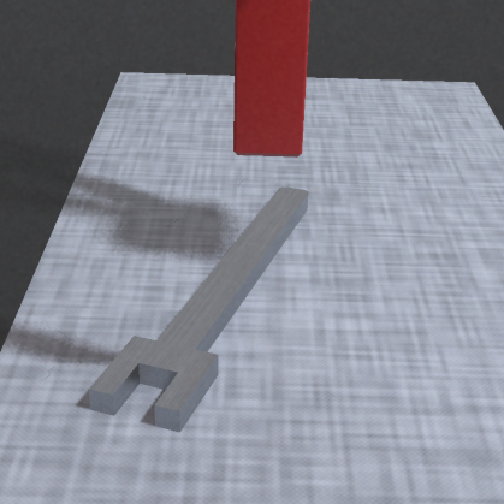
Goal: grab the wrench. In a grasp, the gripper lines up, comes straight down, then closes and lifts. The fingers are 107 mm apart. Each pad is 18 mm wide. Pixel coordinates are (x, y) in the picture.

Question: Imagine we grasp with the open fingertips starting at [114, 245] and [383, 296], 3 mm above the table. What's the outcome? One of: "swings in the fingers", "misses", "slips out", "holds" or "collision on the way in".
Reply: holds
